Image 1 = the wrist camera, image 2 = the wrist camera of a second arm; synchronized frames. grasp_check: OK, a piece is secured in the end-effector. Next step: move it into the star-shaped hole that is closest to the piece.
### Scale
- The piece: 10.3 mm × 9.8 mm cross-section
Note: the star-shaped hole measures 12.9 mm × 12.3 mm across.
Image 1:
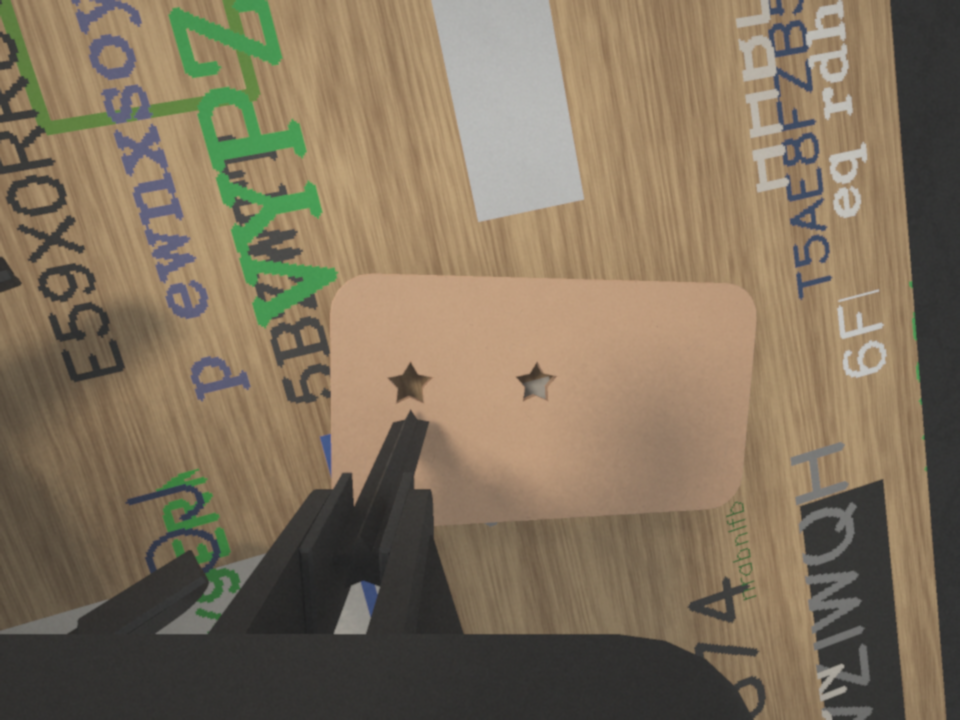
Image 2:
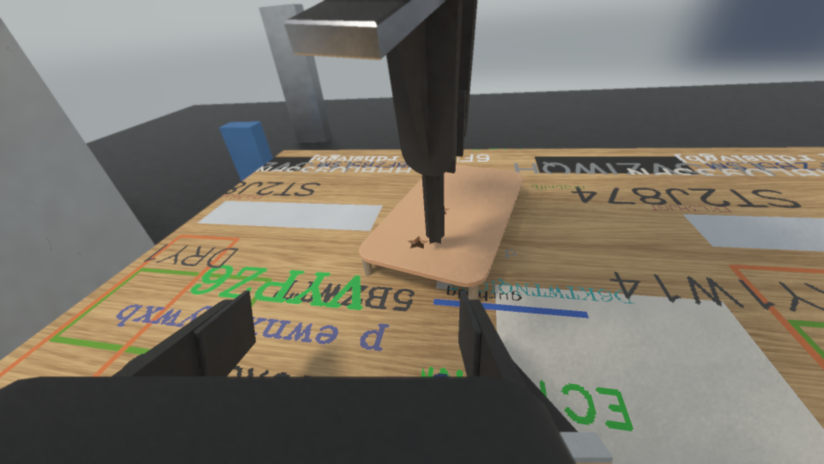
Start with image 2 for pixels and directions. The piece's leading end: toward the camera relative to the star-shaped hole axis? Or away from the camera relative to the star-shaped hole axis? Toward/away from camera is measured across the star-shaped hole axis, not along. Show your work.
Leading end at (435, 238), star-shaped hole at (417, 242)
Gap along the axis ≈ 5.9 mm
Pushed straight in, it lands at (435, 246)
Its miss has a component of 5.0 px toward the camera
Scale that way ≈ 1.07 px/mm
Offset = 5.0 / 1.07 = 4.7 mm
Answer: Toward

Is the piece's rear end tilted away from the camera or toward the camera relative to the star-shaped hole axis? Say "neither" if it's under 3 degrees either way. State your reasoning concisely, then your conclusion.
If it were straight, the piece would be seen about 54° from end-on
It's seen about 41° from end-on
Its rear end leans 54 - 41 = 13° toward the camera, so its leading end points away from the camera
Answer: Toward

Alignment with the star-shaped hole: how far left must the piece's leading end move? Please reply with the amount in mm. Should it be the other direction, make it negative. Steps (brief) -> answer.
Leading end at (435, 238), star-shaped hole at (417, 242)
Gap along the axis ≈ 5.9 mm
Pushed straight in, it lands at (435, 246)
Its miss has a component of 17.5 px right
Scale that way ≈ 1.75 px/mm
Offset = 17.5 / 1.75 = 10.0 mm
Answer: 10.0
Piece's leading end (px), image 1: (411, 427)
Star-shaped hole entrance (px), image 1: (410, 385)
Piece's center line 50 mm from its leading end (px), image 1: (381, 510)
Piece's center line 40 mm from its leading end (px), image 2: (433, 181)
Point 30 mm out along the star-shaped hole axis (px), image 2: (414, 196)
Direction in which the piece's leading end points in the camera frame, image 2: [0.08, 0.67, 0.74]
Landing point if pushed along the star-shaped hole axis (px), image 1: (409, 422)

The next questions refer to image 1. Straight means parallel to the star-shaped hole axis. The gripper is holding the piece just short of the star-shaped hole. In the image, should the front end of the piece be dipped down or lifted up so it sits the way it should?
down

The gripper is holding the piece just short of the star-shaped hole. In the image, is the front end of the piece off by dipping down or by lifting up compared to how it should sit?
up
